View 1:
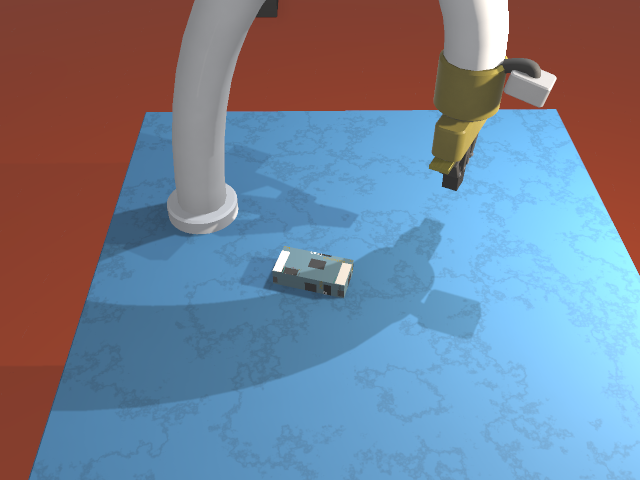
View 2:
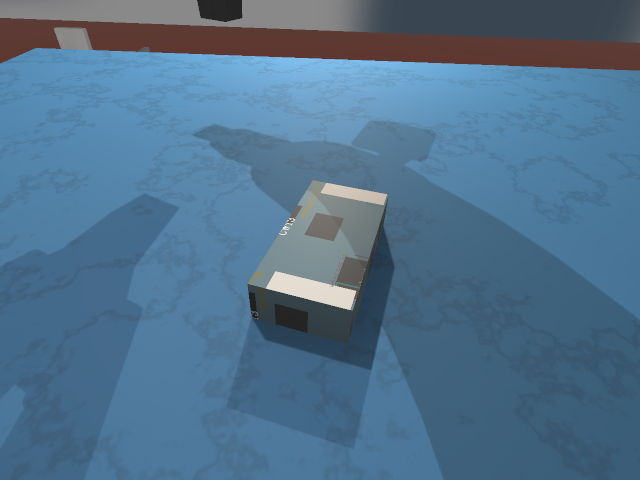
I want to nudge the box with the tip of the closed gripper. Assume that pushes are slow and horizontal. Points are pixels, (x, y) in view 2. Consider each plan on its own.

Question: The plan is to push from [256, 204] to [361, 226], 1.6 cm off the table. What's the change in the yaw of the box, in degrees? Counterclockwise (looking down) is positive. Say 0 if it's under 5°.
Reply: -46

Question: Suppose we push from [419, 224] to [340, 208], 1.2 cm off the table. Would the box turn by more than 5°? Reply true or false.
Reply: true

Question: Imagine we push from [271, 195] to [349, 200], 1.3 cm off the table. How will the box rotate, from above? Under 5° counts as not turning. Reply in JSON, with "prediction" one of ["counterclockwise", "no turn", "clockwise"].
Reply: {"prediction": "clockwise"}

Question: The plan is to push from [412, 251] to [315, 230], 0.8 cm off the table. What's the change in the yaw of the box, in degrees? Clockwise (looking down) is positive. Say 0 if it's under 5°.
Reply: -45

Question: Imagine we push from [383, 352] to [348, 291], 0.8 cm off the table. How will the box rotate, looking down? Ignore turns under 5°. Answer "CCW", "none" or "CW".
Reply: CW

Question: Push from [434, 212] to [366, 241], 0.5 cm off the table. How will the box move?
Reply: It slides, and turns counterclockwise by about 20° (seen from above).

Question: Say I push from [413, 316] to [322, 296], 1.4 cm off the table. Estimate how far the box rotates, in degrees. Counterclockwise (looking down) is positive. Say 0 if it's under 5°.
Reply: -26

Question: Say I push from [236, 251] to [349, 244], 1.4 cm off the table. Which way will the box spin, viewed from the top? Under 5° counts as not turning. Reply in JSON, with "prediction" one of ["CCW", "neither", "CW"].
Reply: {"prediction": "CCW"}

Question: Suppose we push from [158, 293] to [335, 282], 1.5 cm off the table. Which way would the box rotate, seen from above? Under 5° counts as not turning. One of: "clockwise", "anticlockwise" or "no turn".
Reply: anticlockwise
